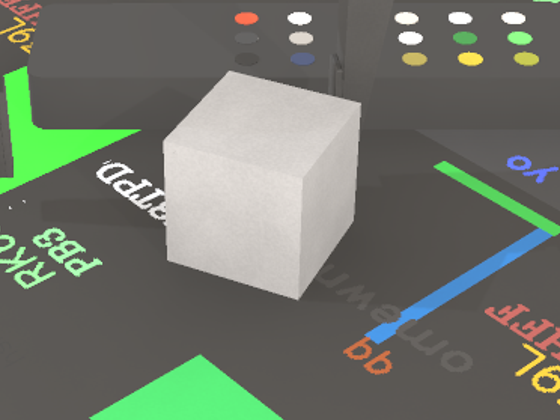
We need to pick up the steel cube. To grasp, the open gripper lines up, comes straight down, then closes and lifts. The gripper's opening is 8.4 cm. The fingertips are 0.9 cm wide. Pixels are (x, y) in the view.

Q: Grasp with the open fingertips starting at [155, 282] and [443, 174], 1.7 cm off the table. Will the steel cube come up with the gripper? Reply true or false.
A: false
